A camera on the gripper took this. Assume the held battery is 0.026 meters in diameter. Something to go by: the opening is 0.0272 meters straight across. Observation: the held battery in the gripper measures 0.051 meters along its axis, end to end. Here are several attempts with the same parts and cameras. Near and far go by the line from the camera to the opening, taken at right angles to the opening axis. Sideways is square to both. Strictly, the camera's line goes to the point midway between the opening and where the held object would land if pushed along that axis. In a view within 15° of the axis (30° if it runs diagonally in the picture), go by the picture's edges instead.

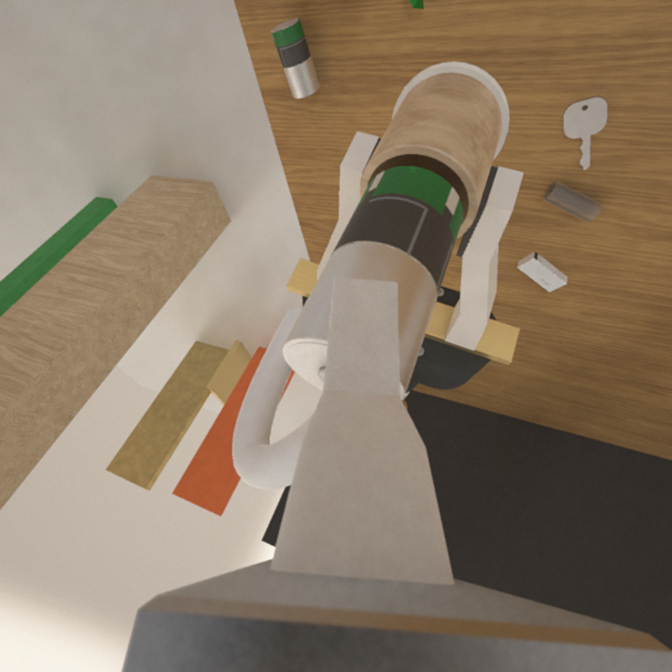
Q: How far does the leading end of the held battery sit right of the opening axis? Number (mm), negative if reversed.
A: 0.0
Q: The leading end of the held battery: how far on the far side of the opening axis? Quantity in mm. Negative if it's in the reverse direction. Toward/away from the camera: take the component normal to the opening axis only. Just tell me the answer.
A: 0.0
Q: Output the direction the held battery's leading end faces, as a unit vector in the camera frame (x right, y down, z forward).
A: [0.37, -0.81, 0.45]

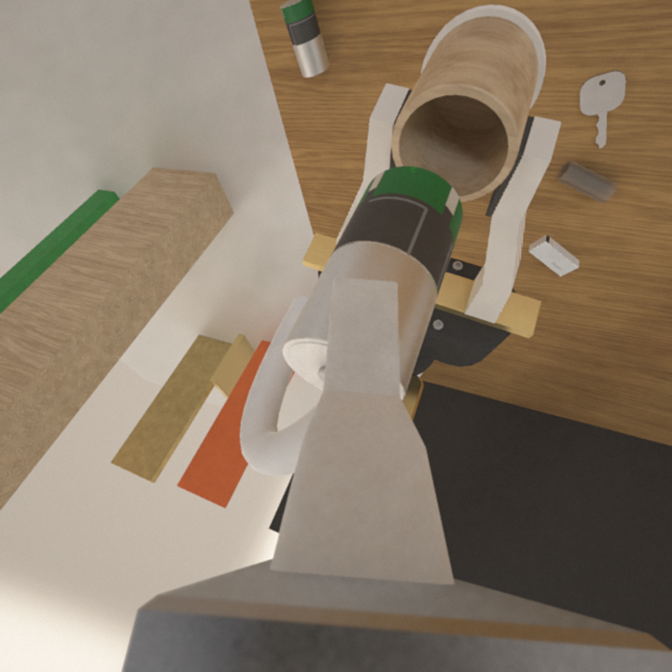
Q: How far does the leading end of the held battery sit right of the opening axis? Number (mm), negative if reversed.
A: -3.3
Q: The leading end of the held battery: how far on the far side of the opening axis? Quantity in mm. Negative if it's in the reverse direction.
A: 8.8
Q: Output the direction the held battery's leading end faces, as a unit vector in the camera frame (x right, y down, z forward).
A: [0.37, -0.81, 0.45]

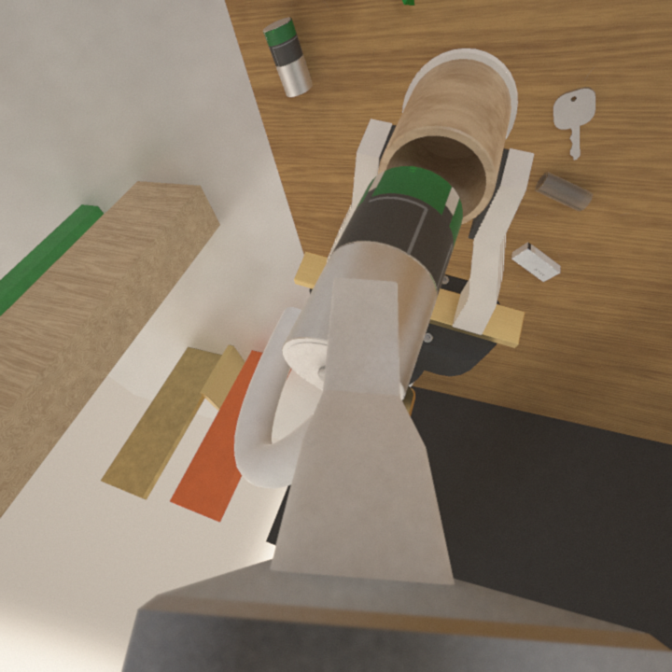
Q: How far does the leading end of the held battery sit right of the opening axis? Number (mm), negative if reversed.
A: -3.1
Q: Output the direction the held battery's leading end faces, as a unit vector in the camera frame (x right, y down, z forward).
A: [0.37, -0.81, 0.45]

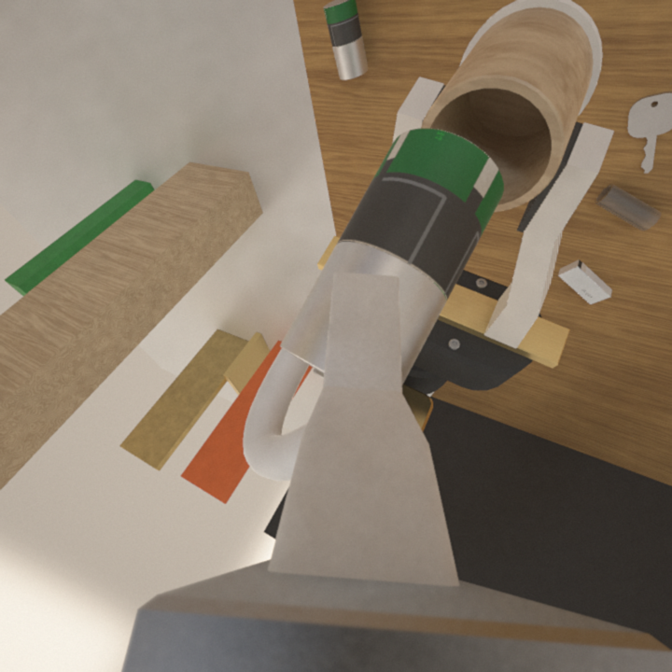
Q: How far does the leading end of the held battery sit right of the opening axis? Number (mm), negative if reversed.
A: -5.3
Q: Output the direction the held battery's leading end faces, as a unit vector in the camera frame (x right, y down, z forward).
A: [0.48, -0.88, 0.06]

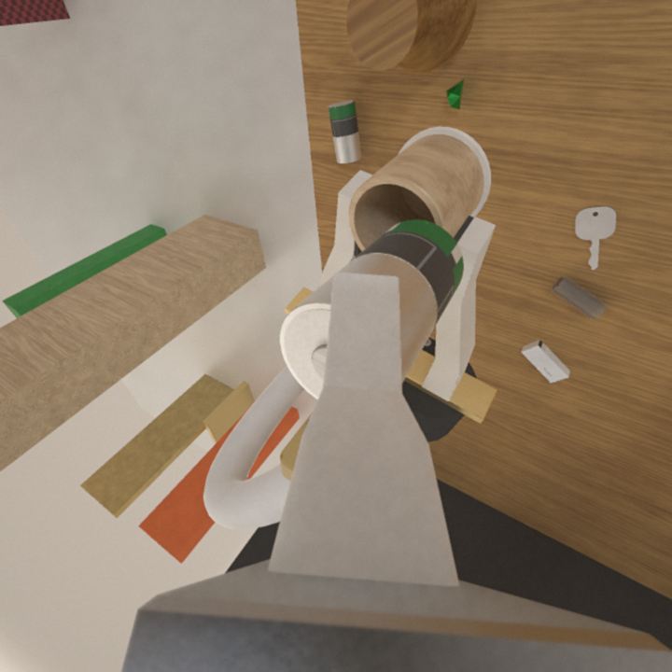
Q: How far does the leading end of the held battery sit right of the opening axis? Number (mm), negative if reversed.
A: 12.1
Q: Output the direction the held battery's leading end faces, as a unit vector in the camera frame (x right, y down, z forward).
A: [0.47, -0.52, 0.71]

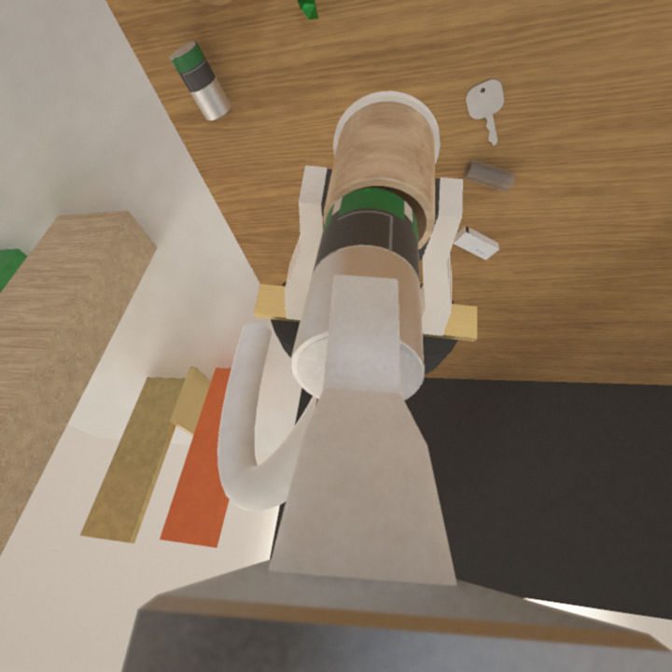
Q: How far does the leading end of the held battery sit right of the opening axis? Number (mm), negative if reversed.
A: -1.9
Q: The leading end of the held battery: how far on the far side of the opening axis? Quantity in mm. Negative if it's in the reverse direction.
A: -0.1
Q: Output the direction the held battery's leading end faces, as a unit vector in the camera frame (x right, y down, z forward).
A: [0.11, -0.75, 0.66]

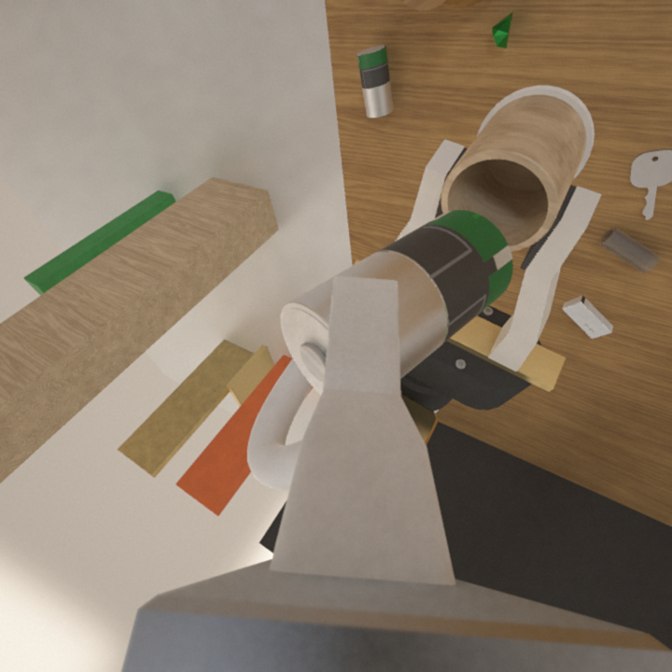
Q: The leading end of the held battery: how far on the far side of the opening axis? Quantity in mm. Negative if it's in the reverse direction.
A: 2.2
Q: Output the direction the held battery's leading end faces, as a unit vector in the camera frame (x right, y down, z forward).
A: [0.74, -0.50, 0.45]

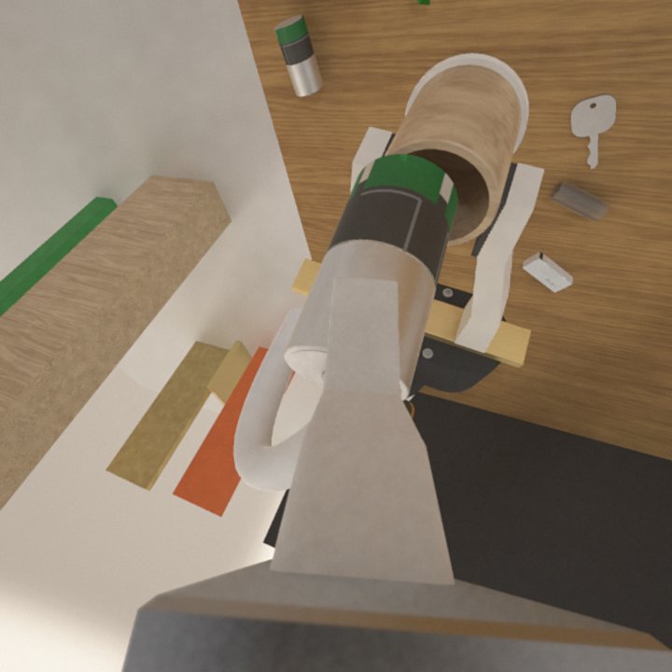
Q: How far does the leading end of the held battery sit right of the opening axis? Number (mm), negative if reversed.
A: -6.5
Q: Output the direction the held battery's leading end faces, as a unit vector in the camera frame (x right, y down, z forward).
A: [0.31, -0.87, 0.39]
